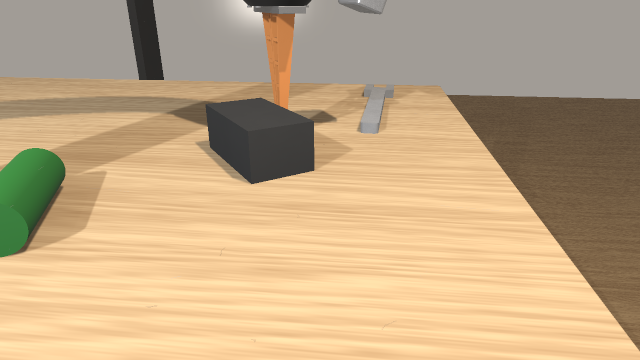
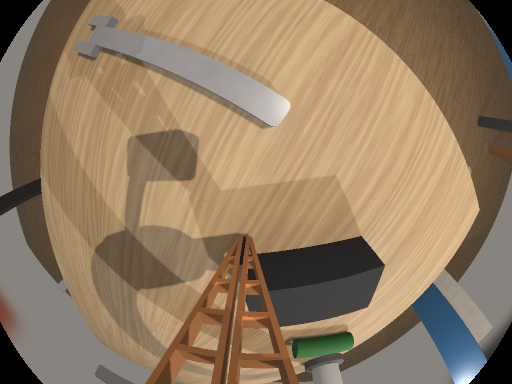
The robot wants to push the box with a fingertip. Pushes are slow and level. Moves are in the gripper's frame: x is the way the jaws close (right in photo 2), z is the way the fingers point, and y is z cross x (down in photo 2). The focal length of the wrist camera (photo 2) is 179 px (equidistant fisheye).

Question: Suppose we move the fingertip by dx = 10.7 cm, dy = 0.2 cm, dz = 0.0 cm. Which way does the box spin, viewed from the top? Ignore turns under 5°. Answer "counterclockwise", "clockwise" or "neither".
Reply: neither

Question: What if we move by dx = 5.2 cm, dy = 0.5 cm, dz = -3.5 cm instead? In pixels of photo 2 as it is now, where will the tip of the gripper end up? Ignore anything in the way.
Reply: (322, 275)
